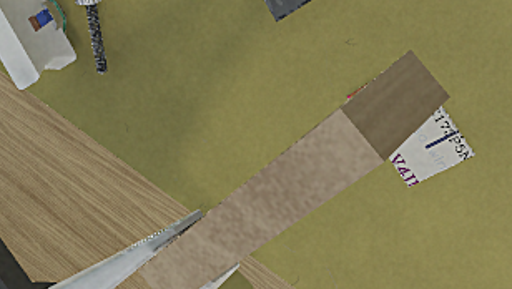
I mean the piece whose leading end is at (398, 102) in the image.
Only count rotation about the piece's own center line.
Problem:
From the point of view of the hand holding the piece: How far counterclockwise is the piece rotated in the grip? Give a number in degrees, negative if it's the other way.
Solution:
-4.3

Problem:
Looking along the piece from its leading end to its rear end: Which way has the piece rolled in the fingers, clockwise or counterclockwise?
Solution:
Counterclockwise
